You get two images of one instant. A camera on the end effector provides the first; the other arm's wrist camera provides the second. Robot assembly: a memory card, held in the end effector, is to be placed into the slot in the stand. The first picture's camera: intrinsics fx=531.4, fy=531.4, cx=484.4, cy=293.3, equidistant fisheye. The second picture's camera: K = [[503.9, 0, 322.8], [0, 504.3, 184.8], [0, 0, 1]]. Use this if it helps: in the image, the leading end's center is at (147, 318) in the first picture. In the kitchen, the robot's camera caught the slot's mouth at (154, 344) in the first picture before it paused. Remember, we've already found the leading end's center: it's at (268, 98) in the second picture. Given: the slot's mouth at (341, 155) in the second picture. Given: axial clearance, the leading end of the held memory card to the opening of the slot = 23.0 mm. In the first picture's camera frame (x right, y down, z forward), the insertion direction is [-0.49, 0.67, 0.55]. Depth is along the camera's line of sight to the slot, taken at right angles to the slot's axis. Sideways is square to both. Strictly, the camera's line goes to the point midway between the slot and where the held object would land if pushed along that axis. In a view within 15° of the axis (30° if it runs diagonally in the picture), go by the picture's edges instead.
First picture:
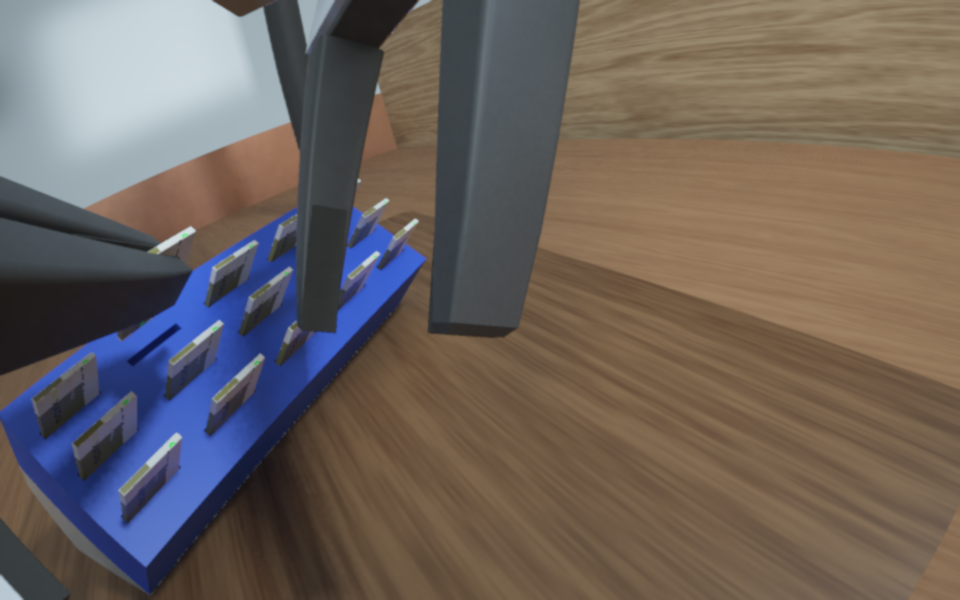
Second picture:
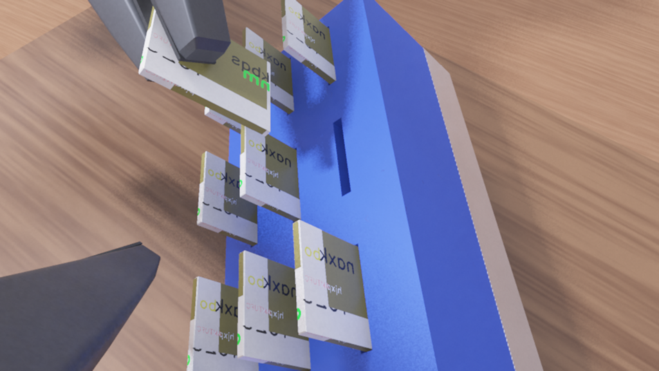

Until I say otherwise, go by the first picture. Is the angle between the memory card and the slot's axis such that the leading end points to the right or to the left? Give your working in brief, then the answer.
Leading end at (147, 318)
30 mm back along its center line: (160, 252)
If it were straight, that would be at (155, 244)
The difference has a component of 6.1 px to the right
At about 3.64 px/mm, that's 6.1 / 3.64 = 1.7 mm
Its back end leans asin(1.7 / 30) = 3° that way, so its leading end points to the left
Answer: left

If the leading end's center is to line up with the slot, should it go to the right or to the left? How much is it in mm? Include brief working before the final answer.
Leading end at (147, 318), slot at (154, 344)
Gap along the axis ≈ 23.0 mm
Pushed straight in, it lands at (144, 363)
Its miss has a component of 8.8 px to the left
Scale that way ≈ 2.82 px/mm
Offset = 8.8 / 2.82 = 3.1 mm
Answer: right, 3.1 mm

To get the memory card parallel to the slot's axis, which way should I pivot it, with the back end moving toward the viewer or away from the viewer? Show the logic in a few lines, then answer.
If it were straight, the memory card would be seen about 40° from end-on
It's seen about 35° from end-on
Its back end leans 40 - 35 = 5° toward the viewer, so its leading end points away from the viewer
Answer: away

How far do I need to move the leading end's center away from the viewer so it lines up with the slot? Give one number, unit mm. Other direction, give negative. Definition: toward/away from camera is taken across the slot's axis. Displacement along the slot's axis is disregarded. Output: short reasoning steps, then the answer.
The first picture: leading end at (147, 318), slot at (154, 344)
The second picture: leading end at (268, 98), slot at (341, 155)
Let g be the gap along the axis, d the offset away from the first picture's camera, and s the offset to the right in the first picture
s ≈ -3.1 mm
In the first picture it looks 7.2 mm out along the axis: 0.61 g + 0.79 d + 0.01 s = 7.2
In the second picture it looks 23.3 mm out along the axis: 0.77 g - 0.64 d - 0.05 s = 23.3
Solving: g = 22.9 mm, d = -8.6 mm
Answer: 8.6

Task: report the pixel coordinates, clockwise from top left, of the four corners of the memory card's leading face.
(116, 337), (172, 297), (176, 301), (121, 342)

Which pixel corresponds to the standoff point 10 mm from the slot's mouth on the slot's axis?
(156, 325)

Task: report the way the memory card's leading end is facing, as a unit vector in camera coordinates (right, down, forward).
[-0.56, 0.60, 0.57]

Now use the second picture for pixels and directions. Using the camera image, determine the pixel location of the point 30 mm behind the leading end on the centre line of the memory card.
(157, 37)

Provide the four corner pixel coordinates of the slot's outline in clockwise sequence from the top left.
(332, 122), (341, 117), (351, 191), (341, 196)

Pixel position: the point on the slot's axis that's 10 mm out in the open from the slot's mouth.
(315, 139)

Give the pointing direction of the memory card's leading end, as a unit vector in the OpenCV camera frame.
[0.75, 0.34, 0.57]

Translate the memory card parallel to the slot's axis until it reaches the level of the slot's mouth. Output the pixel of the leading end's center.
(329, 137)

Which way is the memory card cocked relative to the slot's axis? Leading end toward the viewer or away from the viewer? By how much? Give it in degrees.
toward, 4 deg

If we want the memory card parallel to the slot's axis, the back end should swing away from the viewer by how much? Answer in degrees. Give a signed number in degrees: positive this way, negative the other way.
-4

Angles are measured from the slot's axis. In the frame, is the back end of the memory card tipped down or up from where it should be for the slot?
down
